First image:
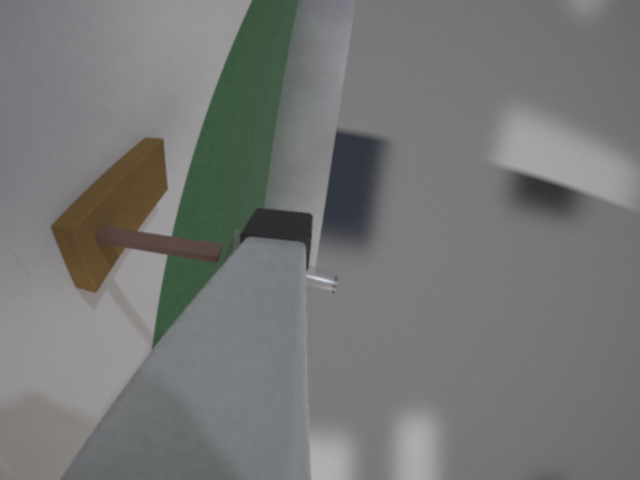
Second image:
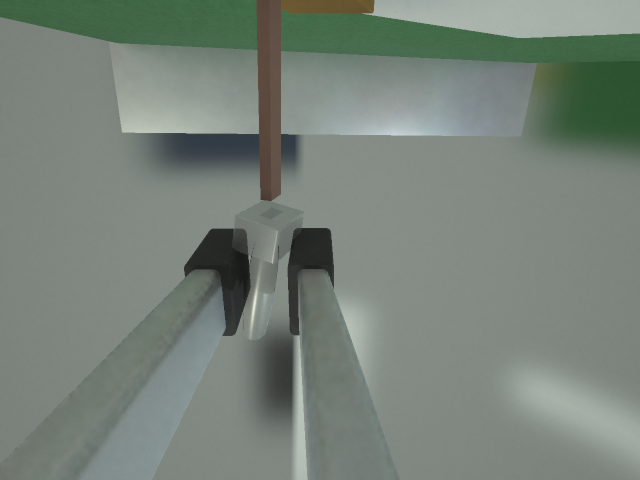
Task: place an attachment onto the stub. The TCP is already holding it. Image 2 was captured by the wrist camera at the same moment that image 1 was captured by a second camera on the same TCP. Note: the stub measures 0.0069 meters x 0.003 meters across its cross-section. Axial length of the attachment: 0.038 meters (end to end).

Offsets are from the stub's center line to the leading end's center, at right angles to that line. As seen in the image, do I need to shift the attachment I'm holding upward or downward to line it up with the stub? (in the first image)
upward

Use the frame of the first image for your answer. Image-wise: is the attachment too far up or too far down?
Too far down

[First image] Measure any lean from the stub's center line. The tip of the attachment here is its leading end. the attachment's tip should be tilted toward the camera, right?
no

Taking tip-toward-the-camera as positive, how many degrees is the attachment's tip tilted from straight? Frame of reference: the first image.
6 degrees

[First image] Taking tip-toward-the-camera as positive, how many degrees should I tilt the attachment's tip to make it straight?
-6 degrees

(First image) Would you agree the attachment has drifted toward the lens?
Yes

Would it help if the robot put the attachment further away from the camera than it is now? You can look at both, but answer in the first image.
Yes

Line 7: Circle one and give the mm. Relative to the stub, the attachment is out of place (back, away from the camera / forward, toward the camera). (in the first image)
Forward, toward the camera, 3 mm

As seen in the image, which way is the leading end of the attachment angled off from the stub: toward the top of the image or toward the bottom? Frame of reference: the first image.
top

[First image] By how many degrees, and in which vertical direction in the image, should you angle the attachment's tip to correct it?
7° down
